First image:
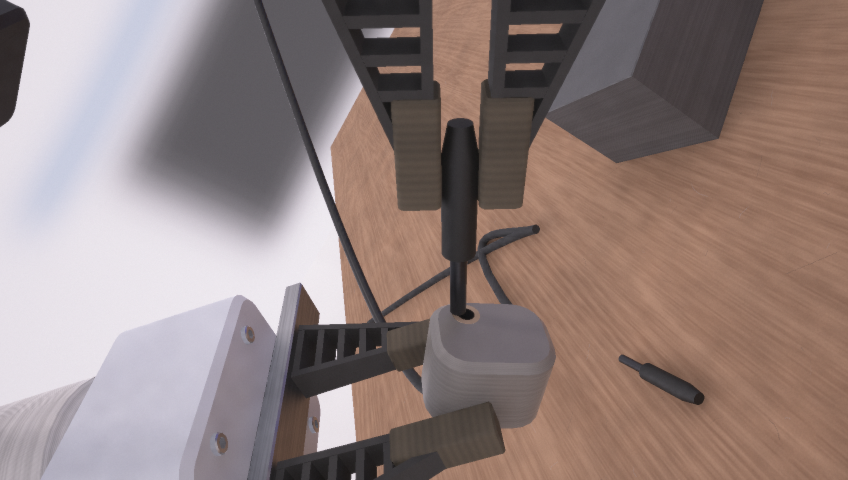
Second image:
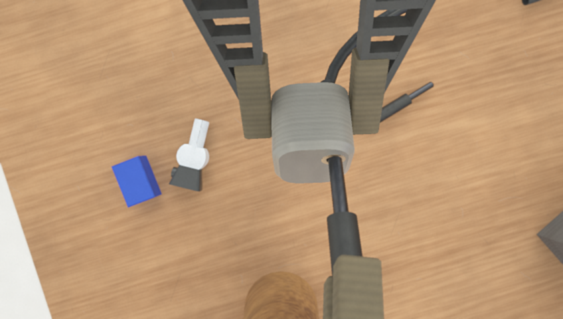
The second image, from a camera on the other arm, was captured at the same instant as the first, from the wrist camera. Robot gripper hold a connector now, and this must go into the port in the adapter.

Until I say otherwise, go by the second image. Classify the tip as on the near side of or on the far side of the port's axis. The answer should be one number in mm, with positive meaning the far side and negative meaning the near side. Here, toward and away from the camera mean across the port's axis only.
-2.0
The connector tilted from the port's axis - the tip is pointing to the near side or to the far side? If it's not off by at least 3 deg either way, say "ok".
far side
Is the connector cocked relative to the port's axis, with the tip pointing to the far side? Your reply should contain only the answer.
yes
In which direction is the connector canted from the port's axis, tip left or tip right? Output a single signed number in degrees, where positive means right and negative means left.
-1
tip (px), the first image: (457, 311)
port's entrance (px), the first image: (465, 314)
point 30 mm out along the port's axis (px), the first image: (486, 210)
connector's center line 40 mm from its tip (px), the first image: (459, 164)
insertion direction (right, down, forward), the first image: [-0.11, 0.82, 0.56]
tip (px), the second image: (334, 158)
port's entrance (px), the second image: (333, 159)
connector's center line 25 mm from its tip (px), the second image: (344, 244)
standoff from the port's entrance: 0.5 mm
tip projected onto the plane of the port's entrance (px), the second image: (334, 156)
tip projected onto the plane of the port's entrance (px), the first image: (457, 313)
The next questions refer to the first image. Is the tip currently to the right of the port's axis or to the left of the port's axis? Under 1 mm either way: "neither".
left
